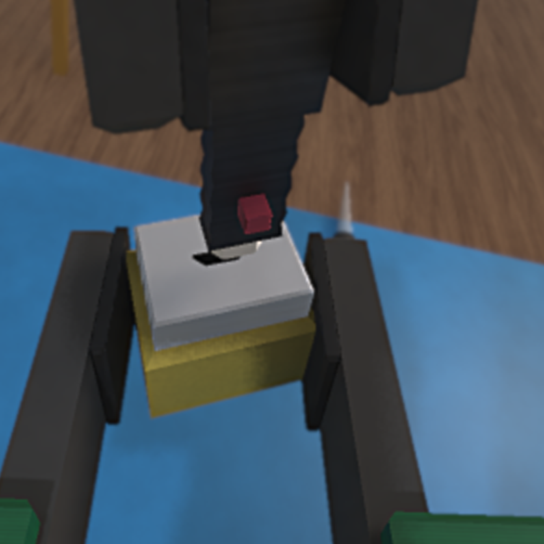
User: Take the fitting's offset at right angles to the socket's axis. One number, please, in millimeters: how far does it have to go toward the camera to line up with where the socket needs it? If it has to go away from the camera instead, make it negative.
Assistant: -1.0 mm

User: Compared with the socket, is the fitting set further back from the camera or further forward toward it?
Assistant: Further forward

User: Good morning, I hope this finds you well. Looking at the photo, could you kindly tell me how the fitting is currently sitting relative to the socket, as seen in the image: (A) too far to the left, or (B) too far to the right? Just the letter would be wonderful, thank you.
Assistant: B

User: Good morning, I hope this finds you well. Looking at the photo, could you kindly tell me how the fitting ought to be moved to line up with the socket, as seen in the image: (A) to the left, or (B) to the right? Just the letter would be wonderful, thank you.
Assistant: A

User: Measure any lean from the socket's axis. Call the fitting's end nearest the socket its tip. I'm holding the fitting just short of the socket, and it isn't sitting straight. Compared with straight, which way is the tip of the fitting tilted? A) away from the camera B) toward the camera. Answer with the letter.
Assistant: A

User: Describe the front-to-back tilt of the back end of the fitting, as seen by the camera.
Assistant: Leaning toward the camera

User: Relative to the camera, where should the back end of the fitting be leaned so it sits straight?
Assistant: Away from the camera
